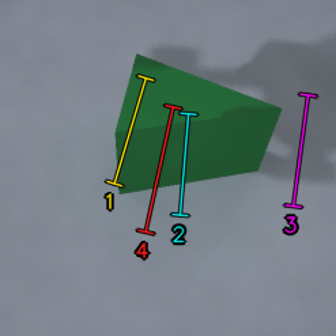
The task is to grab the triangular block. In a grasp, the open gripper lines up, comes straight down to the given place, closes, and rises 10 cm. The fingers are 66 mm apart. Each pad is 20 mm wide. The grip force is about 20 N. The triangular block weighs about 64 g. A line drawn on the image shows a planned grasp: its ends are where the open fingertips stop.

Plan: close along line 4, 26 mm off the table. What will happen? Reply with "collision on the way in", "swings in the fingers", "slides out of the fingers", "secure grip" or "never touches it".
collision on the way in
